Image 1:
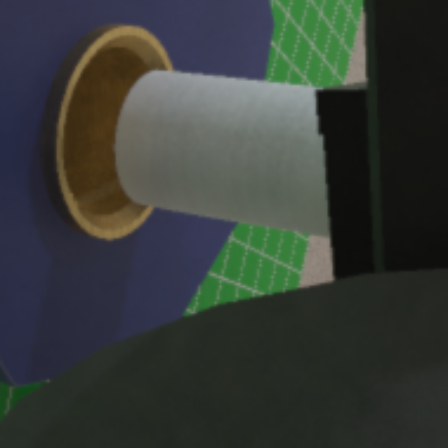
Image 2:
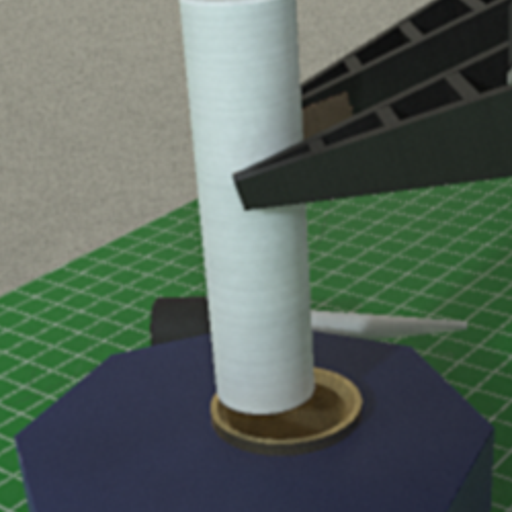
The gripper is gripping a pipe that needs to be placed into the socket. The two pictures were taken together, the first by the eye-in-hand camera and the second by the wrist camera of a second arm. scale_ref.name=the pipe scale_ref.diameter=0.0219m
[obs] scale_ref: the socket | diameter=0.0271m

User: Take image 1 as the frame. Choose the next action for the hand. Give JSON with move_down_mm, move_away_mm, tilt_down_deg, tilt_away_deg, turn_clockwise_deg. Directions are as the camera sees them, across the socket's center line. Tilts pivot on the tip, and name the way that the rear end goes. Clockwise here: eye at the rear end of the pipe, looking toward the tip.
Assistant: {"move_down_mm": 0.0, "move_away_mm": -4.7, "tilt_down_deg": 0, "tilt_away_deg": 0, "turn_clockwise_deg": 0}
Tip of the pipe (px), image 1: (153, 137)
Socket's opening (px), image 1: (123, 133)
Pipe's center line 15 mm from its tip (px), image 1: (234, 149)
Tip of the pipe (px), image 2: (265, 388)
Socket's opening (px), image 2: (285, 402)
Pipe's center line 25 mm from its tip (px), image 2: (258, 287)
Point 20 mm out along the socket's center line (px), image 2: (280, 323)
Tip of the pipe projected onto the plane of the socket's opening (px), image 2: (266, 399)
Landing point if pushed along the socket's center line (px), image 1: (139, 135)
